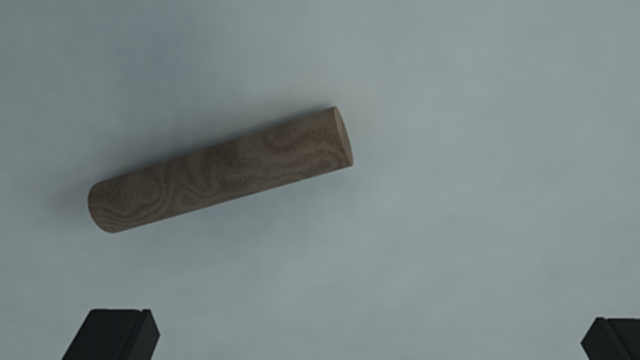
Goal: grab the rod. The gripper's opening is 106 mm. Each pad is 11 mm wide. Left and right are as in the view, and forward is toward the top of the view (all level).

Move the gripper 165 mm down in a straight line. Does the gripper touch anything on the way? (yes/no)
no
